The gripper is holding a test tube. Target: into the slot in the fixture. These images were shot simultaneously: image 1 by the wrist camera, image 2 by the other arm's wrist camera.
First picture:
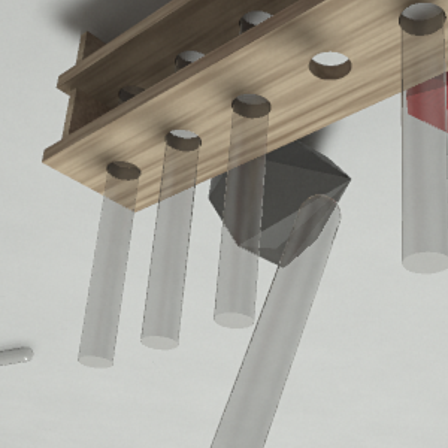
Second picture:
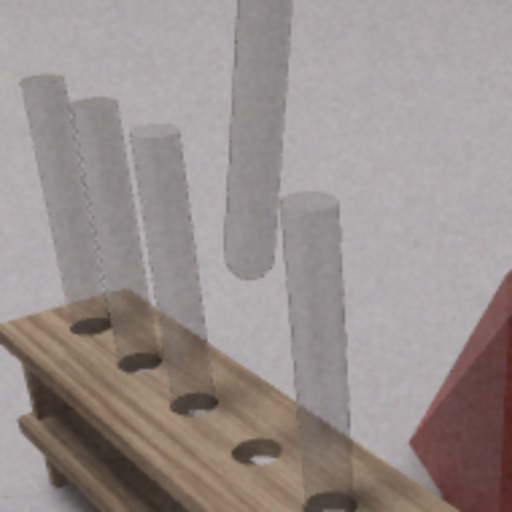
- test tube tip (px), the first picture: (325, 200)
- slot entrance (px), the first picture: (330, 66)
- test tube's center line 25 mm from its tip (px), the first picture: (289, 301)
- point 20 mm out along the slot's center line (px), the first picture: (327, 142)
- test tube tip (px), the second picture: (247, 279)
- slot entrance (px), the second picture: (257, 451)
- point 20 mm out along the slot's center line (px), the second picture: (246, 358)
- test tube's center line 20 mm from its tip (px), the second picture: (255, 159)
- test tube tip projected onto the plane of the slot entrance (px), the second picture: (265, 451)
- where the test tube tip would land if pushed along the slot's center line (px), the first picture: (330, 61)
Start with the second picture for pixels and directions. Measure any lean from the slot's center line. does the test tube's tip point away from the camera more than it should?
no
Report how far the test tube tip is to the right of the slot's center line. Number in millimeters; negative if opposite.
2
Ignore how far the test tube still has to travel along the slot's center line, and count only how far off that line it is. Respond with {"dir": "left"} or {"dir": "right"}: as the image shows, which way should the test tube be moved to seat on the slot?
{"dir": "left"}
